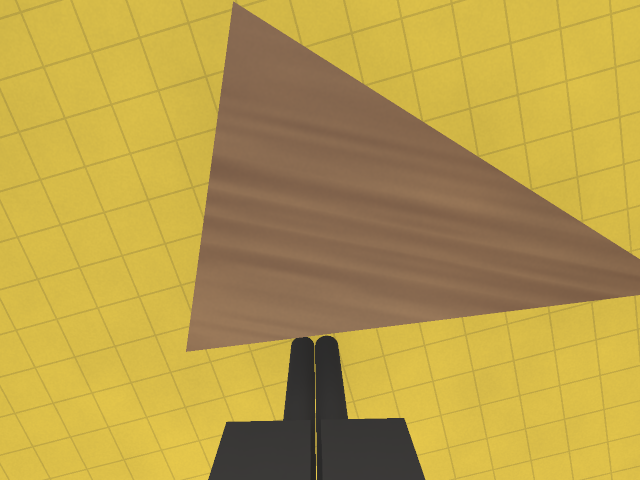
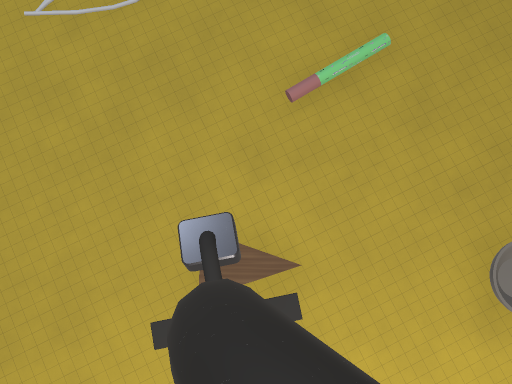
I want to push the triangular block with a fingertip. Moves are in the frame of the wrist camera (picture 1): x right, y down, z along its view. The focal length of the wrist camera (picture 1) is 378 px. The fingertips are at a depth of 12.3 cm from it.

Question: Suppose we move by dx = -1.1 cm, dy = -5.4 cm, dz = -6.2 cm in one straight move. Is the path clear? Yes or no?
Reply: No
